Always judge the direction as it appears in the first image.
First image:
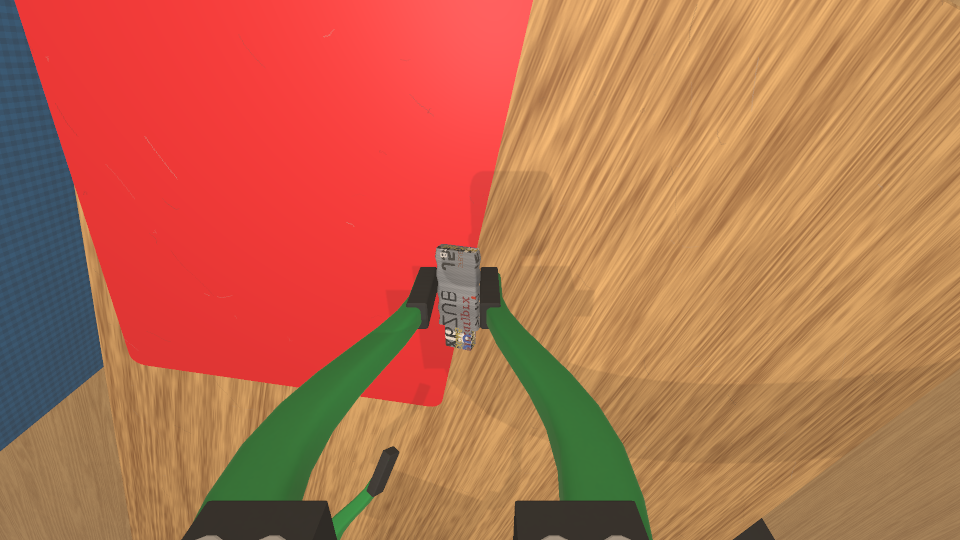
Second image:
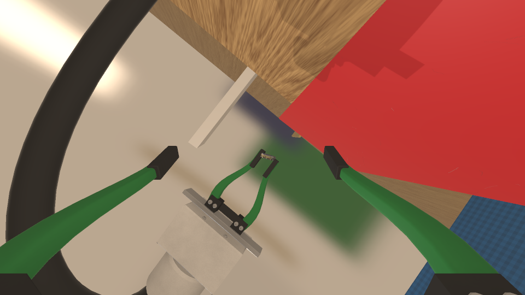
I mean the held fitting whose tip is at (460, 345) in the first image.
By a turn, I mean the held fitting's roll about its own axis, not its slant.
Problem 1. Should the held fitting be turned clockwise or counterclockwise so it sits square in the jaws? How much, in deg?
20 degrees counterclockwise

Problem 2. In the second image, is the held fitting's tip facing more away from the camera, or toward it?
Toward

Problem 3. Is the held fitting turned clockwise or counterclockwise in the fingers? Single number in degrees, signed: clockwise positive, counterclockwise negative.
20
